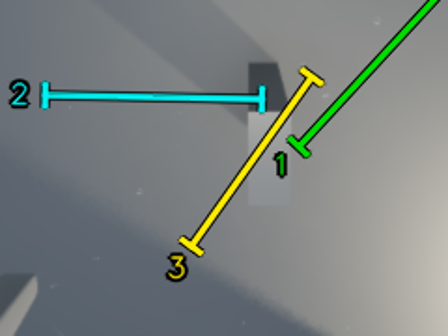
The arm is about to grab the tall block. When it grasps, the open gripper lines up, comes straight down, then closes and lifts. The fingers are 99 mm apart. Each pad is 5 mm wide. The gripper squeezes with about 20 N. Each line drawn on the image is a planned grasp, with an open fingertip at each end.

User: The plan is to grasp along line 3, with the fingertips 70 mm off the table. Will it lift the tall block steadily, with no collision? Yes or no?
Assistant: No
